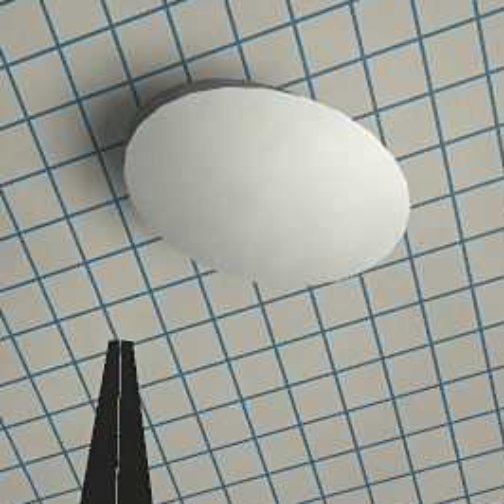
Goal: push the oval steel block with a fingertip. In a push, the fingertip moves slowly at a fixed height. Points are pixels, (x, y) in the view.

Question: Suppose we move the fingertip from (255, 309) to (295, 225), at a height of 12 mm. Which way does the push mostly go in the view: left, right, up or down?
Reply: up

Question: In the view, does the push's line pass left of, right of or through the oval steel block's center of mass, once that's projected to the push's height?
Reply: Right of it

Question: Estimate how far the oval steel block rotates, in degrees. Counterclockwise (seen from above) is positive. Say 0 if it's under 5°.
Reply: 17
